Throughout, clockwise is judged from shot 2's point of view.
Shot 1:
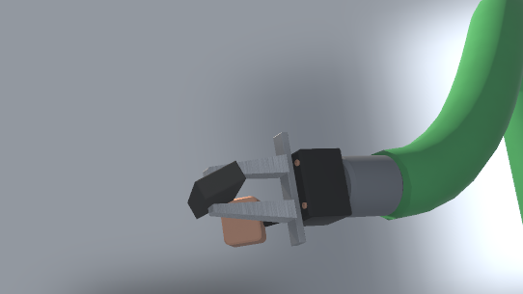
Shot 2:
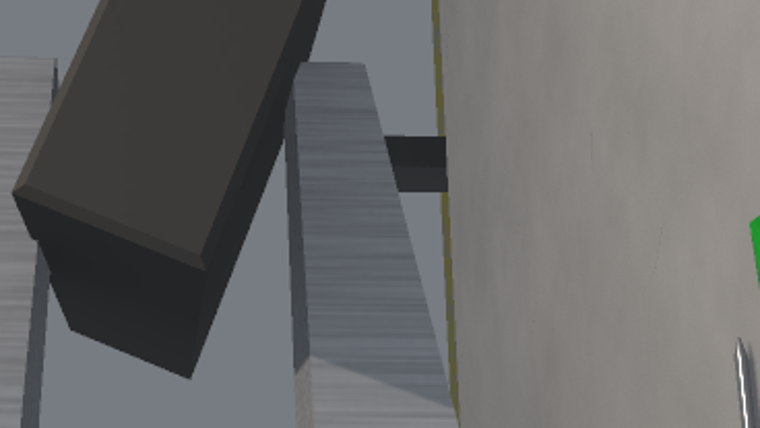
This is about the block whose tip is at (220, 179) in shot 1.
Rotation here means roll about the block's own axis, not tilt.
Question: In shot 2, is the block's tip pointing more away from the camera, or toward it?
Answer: away
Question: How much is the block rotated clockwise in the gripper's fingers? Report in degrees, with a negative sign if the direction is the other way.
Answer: 21
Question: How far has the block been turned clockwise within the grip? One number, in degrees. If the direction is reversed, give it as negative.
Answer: 21
